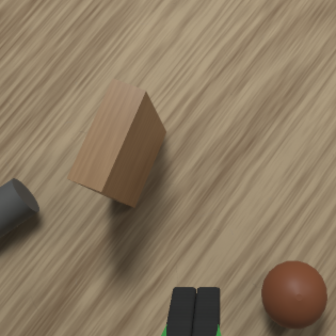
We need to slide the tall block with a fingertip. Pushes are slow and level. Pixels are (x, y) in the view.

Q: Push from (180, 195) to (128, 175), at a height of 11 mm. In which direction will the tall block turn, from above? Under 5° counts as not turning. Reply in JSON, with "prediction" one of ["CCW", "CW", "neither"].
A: {"prediction": "CW"}
